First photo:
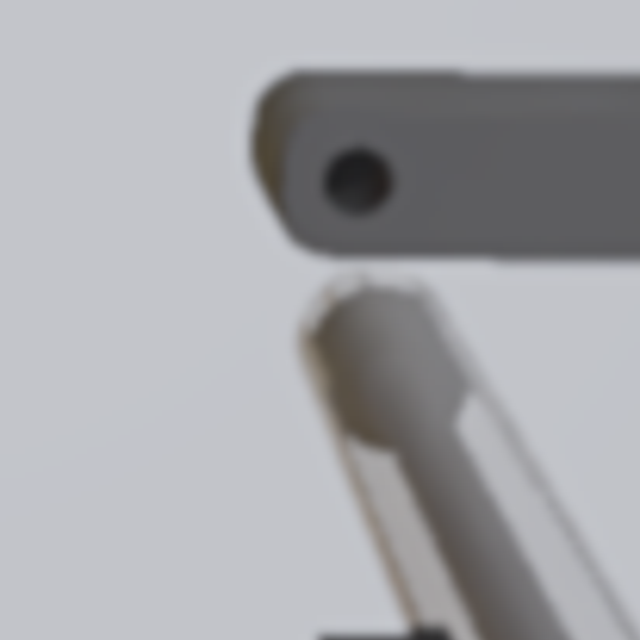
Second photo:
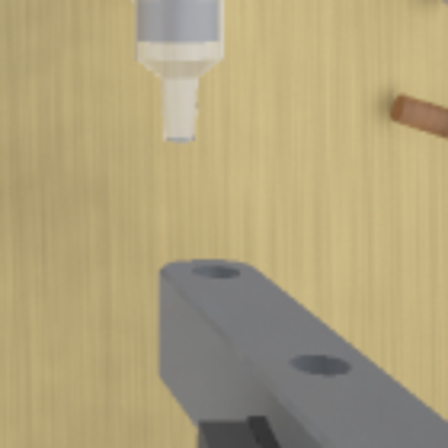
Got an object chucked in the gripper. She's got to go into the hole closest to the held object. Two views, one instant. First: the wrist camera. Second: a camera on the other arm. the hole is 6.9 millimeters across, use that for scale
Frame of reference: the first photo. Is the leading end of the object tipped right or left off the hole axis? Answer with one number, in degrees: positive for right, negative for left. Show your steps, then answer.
Leading end at [350, 293]
50 mm back along its center line: [477, 546]
If it were straight, that would be at [501, 542]
The difference has a component of 24.3 px left
At about 14.95 px/mm, that's 24.3 / 14.95 = 1.6 mm
Its back end leans asin(1.6 / 50) = 2° that way, so its leading end points right
Answer: 2
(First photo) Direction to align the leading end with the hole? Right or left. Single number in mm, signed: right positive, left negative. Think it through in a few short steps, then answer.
Leading end at [350, 293], hole at [358, 182]
Gap along the axis ≈ 18.8 mm
Pushed straight in, it lands at [310, 227]
Its miss has a component of 46.8 px left
Scale that way ≈ 10.56 px/mm
Offset = 46.8 / 10.56 = 4.4 mm
Answer: 4.4
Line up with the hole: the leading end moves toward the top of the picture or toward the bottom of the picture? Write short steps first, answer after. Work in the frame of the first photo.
Leading end at [350, 293], hole at [358, 182]
Gap along the axis ≈ 18.8 mm
Pushed straight in, it lands at [310, 227]
Its miss has a component of 45.2 px toward the bottom of the picture
Scale that way ≈ 10.19 px/mm
Offset = 45.2 / 10.19 = 4.4 mm
Answer: Up
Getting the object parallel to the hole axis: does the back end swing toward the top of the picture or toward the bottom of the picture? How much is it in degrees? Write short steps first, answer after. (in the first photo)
Leading end at [350, 293]
50 mm back along its center line: [477, 546]
If it were straight, that would be at [501, 542]
The difference has a component of 4.2 px toward the bottom of the picture
At about 14.12 px/mm, that's 4.2 / 14.12 = 0.3 mm
Its back end leans asin(0.3 / 50) = 0° that way
Answer: 0°
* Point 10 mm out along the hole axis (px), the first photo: [380, 214]
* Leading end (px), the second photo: [179, 139]
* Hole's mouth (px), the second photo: [216, 271]
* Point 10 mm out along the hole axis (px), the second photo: [217, 204]
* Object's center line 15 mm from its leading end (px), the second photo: [178, 38]
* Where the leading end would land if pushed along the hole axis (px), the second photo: [178, 264]
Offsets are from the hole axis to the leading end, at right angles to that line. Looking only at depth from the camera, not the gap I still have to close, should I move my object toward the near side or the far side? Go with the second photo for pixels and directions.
Toward the near side.
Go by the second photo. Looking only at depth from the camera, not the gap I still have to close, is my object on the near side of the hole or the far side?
It's on the far side.
